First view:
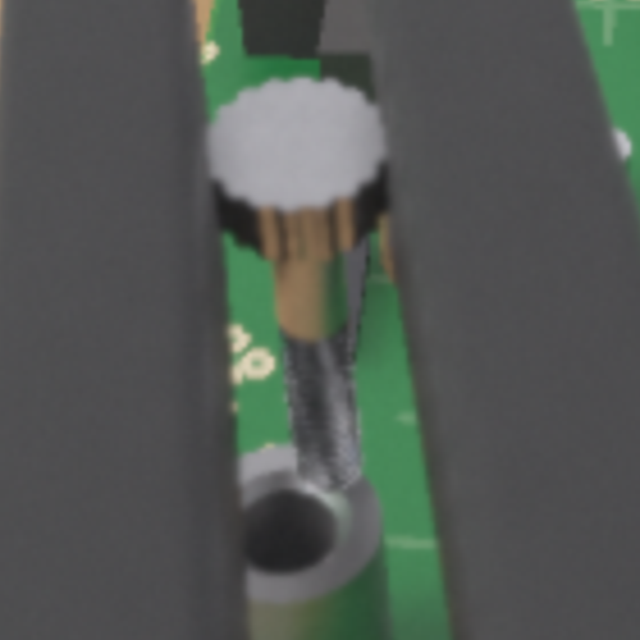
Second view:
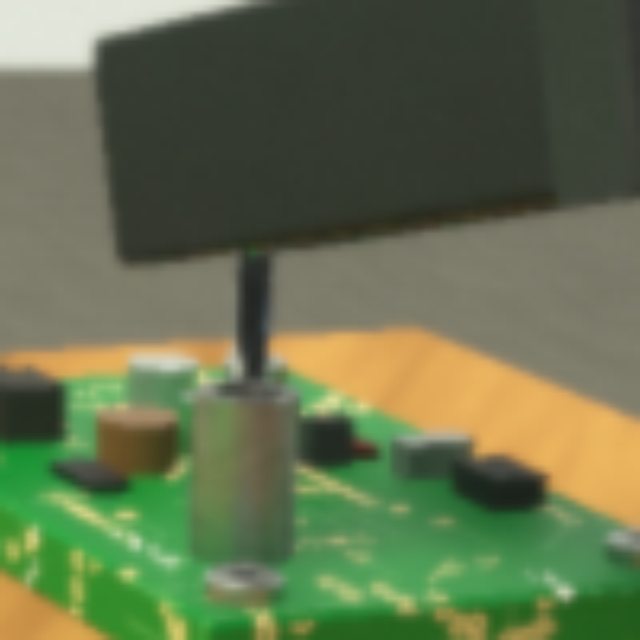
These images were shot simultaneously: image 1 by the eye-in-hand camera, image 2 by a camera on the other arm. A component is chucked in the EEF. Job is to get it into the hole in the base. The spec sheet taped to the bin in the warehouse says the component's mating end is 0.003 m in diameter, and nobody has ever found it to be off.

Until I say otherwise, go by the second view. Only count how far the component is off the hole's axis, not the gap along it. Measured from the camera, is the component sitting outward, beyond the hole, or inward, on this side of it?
Outward
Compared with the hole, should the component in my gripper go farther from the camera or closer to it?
It should go closer to the camera.
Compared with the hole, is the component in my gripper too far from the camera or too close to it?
It's too far from the camera.
